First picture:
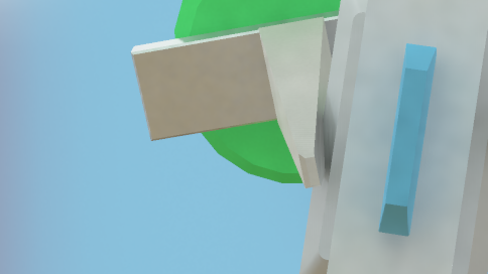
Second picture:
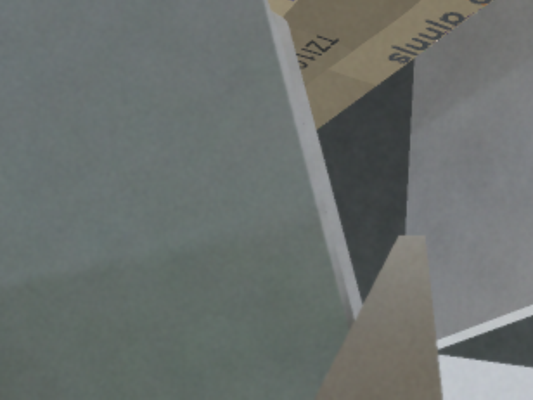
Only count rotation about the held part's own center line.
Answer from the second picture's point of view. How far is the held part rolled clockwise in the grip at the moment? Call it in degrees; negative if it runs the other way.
-18

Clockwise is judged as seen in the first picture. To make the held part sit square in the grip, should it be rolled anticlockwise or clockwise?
anticlockwise

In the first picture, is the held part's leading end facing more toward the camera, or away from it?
toward

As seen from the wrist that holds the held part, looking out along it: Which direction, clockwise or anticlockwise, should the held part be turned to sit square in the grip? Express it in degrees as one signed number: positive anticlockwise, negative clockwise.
-18
